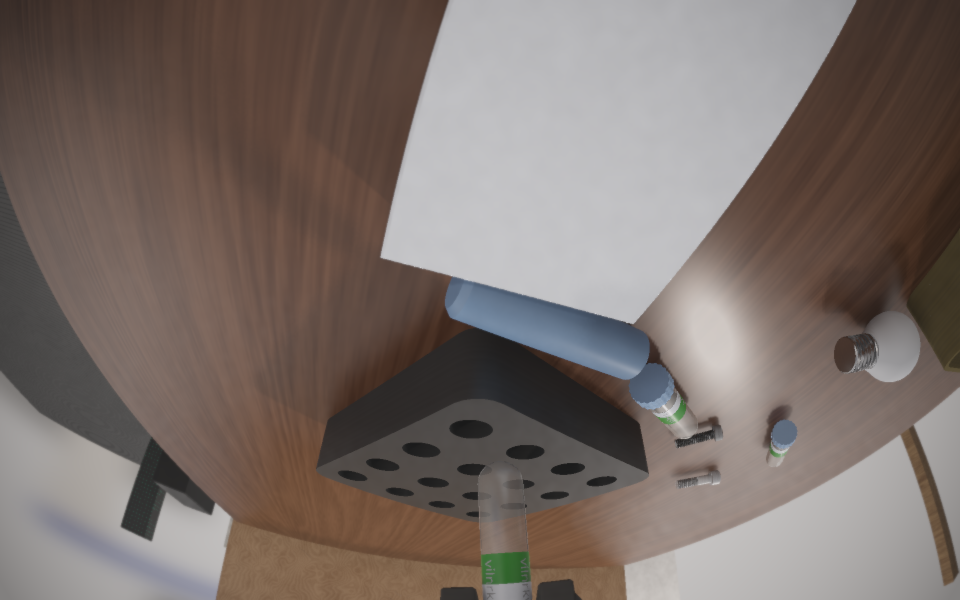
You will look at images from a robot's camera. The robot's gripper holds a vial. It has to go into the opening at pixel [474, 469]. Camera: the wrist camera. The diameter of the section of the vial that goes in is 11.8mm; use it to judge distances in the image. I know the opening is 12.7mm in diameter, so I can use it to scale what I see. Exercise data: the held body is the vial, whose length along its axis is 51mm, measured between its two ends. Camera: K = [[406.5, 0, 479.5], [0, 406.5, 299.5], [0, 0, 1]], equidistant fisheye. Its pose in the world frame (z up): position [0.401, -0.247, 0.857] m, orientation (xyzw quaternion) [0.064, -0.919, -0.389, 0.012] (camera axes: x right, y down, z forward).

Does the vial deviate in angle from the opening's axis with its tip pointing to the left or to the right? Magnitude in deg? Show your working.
Tip at [499, 462]
30 mm back along its center line: [506, 573]
If it were straight, that would be at [497, 573]
The difference has a component of 8.8 px to the right
At about 4.17 px/mm, that's 8.8 / 4.17 = 2.1 mm
Its back end leans asin(2.1 / 30) = 4° that way, so its tip points to the left
Final answer: 4° left
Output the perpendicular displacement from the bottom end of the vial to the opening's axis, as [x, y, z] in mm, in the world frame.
[2.4, 39.0, 0.0]
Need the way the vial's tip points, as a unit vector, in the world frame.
[0.08, -0.09, -0.99]
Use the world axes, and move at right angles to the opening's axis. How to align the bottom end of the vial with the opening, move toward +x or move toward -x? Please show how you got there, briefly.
Move to the right ≈ -7.4 mm, along [-0.99, -0.13, 0.00]
Move away from the viewer ≈ 38.4 mm, along [-0.13, 0.99, 0.00]
x: -7.4 × -0.99 + 38.4 × -0.13 = 2.3 mm
Final answer: +x
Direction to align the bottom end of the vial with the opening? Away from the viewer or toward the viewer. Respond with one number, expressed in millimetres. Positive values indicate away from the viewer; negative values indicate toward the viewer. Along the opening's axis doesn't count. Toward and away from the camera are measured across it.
+38.4
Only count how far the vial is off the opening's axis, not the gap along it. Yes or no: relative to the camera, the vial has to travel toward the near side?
No
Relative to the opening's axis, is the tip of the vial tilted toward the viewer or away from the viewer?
toward
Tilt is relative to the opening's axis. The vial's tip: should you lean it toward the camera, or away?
away
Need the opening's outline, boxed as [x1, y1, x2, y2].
[456, 463, 491, 475]
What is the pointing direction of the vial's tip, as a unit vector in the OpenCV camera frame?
[-0.04, -0.78, 0.62]
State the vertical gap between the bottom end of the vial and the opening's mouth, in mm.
11.8
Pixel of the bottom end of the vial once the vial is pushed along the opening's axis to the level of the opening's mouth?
[499, 423]
